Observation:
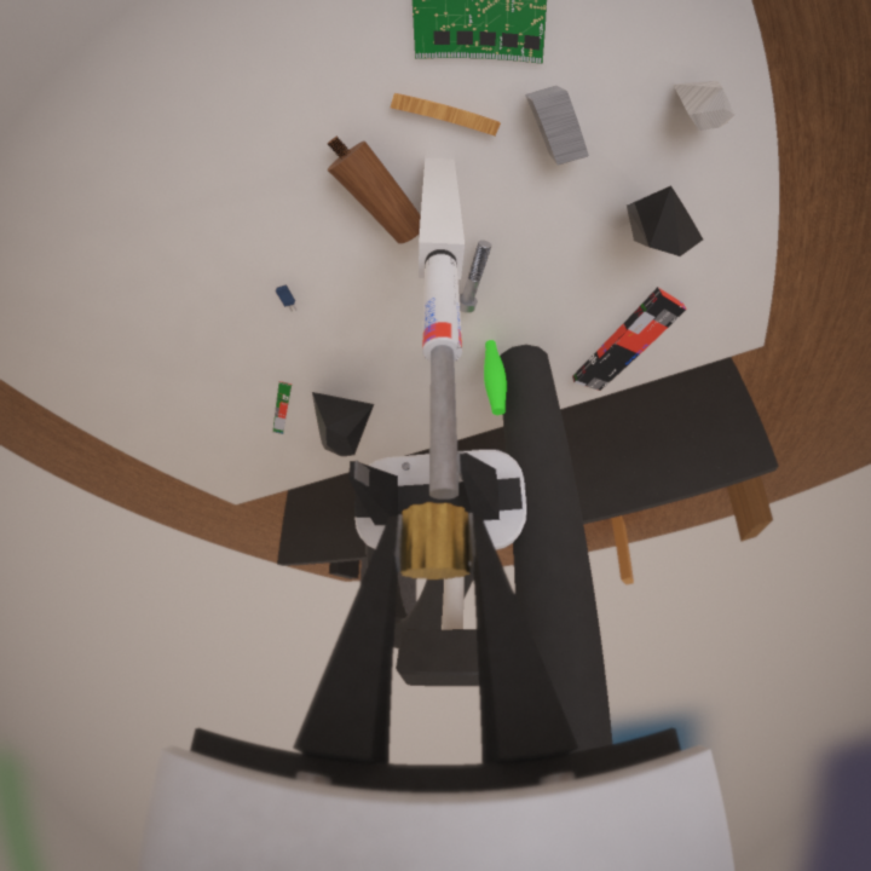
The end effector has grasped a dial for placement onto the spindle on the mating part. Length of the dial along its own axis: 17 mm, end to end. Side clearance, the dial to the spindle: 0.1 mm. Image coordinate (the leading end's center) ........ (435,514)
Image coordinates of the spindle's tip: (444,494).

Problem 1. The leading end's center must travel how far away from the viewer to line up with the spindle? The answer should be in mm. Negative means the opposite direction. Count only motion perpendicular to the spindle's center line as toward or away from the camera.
0.8
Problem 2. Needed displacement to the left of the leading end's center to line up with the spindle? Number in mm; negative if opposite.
-2.6
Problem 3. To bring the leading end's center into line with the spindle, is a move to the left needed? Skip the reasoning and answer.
No
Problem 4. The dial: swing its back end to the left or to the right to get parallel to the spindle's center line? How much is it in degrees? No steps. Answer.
0 degrees
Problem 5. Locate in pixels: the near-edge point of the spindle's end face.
(444,488)
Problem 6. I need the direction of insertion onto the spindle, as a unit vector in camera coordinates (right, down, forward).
[0.00, -0.86, 0.51]
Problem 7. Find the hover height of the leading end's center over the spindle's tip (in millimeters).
6.5
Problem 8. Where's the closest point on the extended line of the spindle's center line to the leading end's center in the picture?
(444,515)
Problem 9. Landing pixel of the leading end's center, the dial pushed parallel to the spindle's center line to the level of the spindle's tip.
(435,493)
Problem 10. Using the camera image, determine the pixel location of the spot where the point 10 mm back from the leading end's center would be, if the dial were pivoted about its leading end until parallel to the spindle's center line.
(435,548)
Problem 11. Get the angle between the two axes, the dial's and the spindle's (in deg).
0
